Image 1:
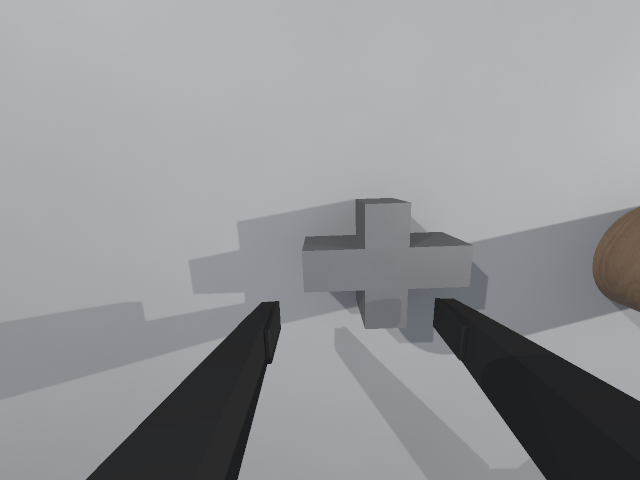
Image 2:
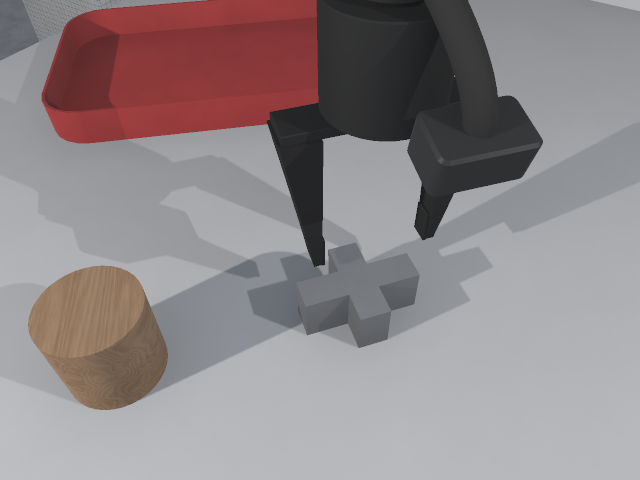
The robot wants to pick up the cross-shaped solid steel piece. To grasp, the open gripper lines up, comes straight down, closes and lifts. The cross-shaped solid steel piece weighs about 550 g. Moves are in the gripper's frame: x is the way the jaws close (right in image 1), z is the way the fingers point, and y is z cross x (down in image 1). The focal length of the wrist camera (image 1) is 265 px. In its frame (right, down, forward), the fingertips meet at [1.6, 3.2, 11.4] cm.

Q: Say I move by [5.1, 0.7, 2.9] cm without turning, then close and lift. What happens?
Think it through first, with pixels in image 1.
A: Open fingertips: [381, 298] and [503, 295]
Their height above the table: 1.0 cm
Way in: a finger hits the cross-shaped solid steel piece at [390, 328].
Answer: A finger hits the cross-shaped solid steel piece on the way in.

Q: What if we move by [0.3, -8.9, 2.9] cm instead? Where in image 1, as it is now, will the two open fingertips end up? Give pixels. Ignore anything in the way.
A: [285, 110] and [426, 107]

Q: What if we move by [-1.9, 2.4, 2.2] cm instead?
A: [252, 336] and [376, 333]

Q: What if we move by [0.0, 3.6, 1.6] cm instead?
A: [288, 364] and [415, 361]

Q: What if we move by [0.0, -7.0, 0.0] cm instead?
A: [270, 144] and [447, 140]

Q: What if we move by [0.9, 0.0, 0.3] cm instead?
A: [301, 310] and [449, 307]

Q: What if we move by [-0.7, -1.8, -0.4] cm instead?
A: [259, 279] and [423, 276]
